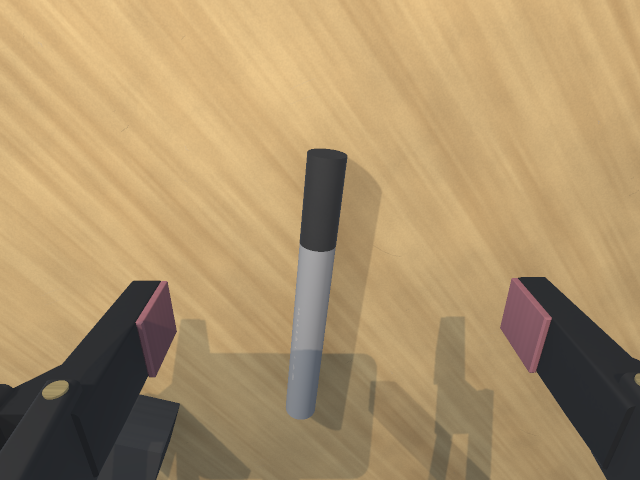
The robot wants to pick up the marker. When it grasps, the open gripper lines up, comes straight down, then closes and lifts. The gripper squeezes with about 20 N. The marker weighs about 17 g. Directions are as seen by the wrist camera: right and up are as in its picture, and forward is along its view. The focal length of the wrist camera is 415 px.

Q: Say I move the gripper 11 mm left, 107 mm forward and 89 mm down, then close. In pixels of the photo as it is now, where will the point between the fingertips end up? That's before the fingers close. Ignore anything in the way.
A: (311, 432)

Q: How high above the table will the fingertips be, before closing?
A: 6 mm

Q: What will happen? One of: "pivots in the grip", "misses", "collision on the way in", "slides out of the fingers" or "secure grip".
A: misses
